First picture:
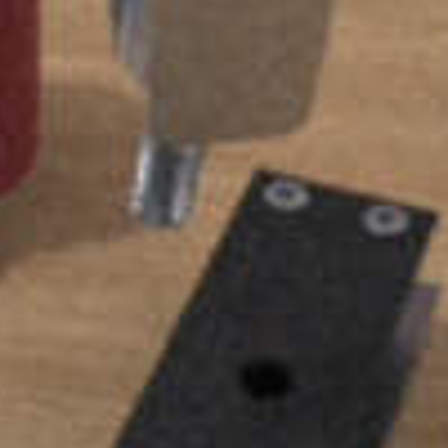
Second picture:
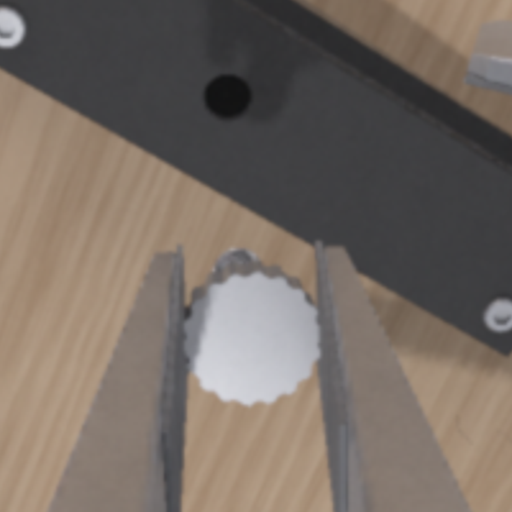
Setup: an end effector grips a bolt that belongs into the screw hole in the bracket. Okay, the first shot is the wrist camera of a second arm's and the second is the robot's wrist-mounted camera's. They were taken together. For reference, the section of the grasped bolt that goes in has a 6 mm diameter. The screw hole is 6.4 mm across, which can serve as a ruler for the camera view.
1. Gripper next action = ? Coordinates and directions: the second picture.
Swing the bolt's tail end 3° left and 7° away from the camera, pivoting on its leading end. Move the bolt 12 mm towards the camera. Then slide it straight in.
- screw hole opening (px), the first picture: (266, 377)
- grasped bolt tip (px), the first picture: (160, 210)
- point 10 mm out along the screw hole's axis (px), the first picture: (271, 311)
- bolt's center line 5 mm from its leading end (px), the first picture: (168, 172)
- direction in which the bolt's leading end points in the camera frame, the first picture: [-0.16, 0.73, 0.67]
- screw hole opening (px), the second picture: (227, 97)
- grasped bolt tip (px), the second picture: (238, 271)
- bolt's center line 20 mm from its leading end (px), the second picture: (250, 328)
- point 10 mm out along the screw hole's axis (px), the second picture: (229, 123)
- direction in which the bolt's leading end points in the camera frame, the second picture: [-0.11, -0.35, 0.93]
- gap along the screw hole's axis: 27 mm
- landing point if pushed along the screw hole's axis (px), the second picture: (233, 187)
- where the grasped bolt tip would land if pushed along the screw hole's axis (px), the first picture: (156, 398)
